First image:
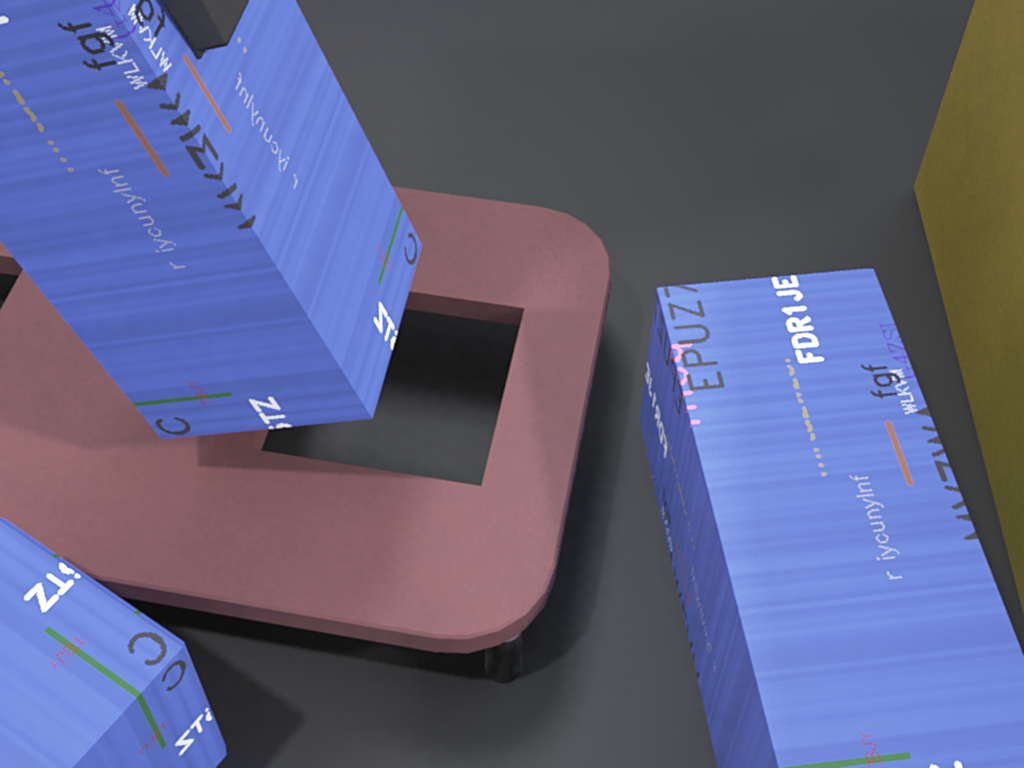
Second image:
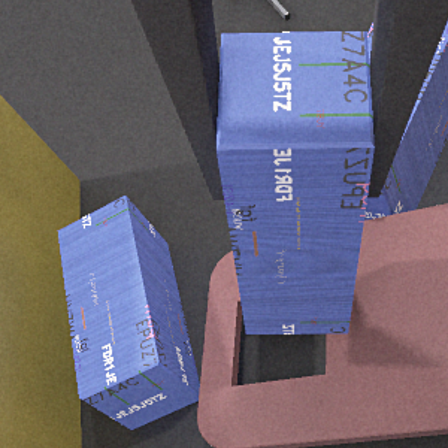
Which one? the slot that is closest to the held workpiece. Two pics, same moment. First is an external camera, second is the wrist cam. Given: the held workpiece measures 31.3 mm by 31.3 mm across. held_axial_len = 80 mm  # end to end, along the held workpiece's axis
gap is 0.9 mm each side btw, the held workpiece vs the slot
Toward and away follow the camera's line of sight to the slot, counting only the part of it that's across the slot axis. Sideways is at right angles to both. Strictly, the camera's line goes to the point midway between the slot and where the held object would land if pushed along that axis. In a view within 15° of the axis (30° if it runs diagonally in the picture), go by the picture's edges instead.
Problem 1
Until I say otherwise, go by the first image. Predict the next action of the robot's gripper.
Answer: Tilt the held workpiece's top 18° right and 9° to the near side, pivoting on its leading end. Turn it 2° clockwise, as seen from its top. Move the held workpiece 12.7 mm right and 2.7 mm to the far side. Then push it straight in.
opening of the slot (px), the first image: (393, 375)
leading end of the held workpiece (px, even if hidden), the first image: (297, 343)
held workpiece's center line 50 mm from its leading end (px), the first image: (102, 44)
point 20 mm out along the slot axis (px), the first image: (383, 284)
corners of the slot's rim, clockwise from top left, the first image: (315, 277), (524, 308), (481, 486), (250, 448)
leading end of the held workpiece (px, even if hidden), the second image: (296, 291)
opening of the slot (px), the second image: (279, 335)
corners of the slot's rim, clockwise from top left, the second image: (237, 301), (327, 285), (325, 374), (231, 386)
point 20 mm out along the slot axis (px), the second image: (255, 305)
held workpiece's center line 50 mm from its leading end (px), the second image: (295, 183)
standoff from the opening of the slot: 13.4 mm
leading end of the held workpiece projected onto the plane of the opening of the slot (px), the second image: (310, 312)
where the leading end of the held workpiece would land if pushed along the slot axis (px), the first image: (308, 402)

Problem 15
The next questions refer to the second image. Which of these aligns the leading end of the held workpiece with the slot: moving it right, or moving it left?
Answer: left

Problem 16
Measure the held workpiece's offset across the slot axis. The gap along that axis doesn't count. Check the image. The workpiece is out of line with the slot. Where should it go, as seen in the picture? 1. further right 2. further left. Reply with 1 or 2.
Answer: 2
